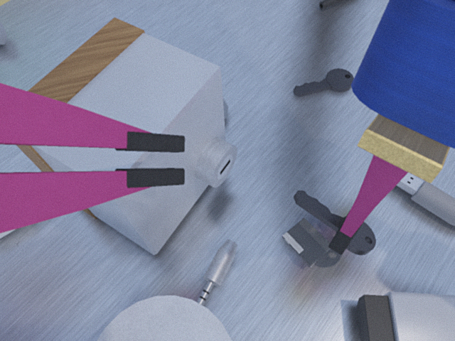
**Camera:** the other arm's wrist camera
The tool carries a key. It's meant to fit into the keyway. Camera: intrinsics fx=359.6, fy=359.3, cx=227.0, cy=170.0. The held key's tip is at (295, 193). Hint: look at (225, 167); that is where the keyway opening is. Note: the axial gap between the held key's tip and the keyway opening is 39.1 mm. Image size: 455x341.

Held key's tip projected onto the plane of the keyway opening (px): (229, 158)

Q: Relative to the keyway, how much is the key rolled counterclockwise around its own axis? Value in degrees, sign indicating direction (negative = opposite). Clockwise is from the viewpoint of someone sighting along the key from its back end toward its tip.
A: -22

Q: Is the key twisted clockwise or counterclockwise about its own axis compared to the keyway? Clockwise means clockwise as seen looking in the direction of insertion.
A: Clockwise

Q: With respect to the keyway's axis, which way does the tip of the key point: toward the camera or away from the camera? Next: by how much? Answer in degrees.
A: Toward, 9 degrees

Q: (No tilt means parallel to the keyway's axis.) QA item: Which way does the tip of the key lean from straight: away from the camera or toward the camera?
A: The tip leans 9° toward the camera.

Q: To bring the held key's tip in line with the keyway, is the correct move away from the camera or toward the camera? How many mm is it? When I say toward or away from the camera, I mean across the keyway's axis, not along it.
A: Away, 0.8 mm
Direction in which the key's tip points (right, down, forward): [-0.81, -0.57, 0.13]

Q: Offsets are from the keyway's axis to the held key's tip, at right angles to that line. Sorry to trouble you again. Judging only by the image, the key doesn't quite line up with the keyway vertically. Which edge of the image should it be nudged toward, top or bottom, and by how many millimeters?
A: Bottom, 4.9 mm

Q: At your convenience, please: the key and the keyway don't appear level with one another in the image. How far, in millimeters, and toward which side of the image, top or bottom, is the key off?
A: Toward the top, 4.9 mm

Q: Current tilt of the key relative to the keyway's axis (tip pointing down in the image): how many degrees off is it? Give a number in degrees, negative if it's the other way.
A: -7

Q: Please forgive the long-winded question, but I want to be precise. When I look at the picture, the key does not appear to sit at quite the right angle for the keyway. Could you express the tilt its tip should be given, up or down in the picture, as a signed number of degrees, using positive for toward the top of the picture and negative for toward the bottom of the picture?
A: -7°
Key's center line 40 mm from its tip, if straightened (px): (372, 234)
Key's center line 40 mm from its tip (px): (364, 241)
